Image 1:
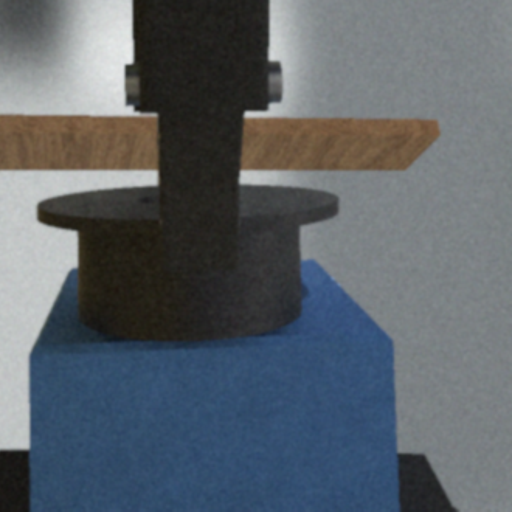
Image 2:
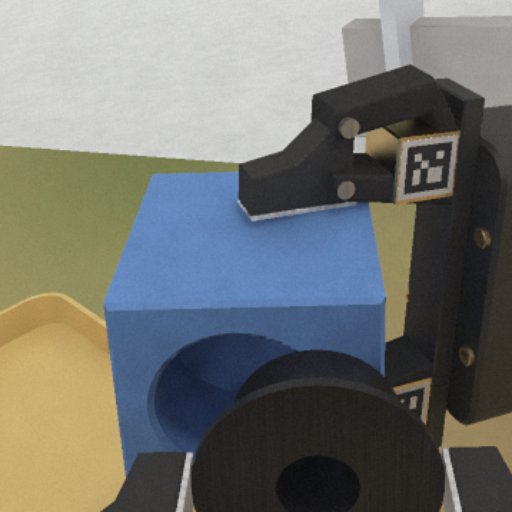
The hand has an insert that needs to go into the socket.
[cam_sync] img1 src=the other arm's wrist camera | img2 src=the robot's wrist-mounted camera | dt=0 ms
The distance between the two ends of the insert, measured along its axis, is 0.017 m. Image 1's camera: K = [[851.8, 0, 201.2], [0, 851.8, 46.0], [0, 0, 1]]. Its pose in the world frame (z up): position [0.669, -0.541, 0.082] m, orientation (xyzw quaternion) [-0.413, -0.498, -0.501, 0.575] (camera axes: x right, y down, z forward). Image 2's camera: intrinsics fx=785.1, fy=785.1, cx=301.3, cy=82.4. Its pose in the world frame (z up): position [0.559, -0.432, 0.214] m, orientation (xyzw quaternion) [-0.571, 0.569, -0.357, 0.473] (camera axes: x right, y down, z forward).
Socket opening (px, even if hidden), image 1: (201, 291)
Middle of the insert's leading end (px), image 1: (190, 309)
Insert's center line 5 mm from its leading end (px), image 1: (189, 276)
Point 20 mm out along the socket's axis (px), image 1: (198, 173)
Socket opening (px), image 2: (238, 408)
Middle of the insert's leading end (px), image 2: (316, 419)
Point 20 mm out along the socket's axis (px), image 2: (231, 490)
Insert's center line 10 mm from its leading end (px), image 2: (317, 458)
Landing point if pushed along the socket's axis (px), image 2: (316, 416)
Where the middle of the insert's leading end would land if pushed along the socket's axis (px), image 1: (190, 315)

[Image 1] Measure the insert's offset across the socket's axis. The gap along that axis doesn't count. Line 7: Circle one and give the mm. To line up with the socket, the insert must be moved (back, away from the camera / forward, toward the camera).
Back, away from the camera, 16 mm

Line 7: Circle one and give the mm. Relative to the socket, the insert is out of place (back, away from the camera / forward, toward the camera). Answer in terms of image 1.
Forward, toward the camera, 16 mm

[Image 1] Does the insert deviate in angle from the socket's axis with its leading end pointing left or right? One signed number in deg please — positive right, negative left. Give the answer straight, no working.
0

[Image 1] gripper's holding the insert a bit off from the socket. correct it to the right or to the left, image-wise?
to the right

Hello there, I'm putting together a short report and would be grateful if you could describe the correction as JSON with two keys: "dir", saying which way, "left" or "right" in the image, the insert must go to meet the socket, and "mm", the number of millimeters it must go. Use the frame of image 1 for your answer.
{"dir": "right", "mm": 2}

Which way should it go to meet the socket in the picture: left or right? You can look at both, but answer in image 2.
Left

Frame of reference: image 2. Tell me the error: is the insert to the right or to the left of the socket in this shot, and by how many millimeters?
To the right, 16 millimeters
